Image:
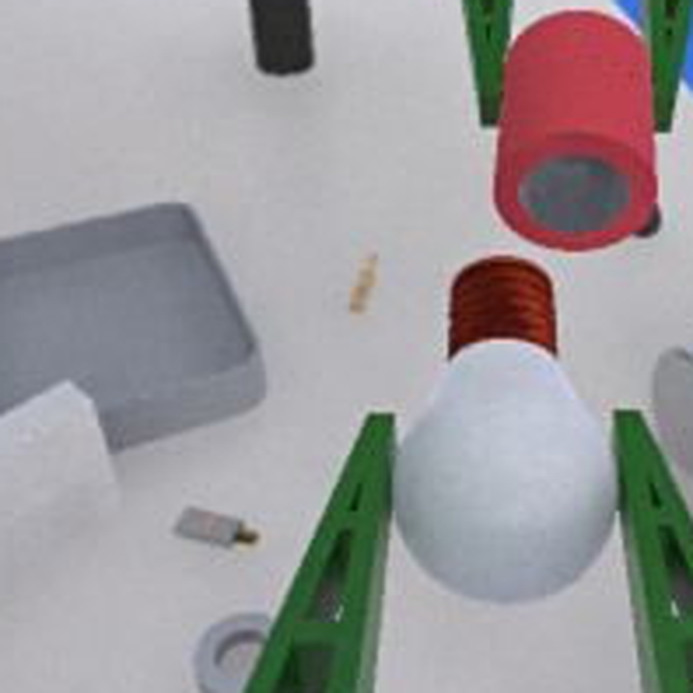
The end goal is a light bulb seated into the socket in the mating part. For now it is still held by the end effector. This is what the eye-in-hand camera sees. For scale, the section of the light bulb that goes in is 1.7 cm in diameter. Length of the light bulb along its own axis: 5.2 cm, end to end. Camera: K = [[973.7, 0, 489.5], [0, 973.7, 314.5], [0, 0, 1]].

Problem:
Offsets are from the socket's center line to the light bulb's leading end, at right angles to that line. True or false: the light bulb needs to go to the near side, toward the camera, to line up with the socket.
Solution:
True

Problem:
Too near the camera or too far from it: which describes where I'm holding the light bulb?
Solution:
Too far from it.

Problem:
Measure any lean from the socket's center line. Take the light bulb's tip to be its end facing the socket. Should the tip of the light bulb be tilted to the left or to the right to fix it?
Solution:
The tip should be tilted to the right.

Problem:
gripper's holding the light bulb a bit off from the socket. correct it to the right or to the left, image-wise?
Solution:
to the right
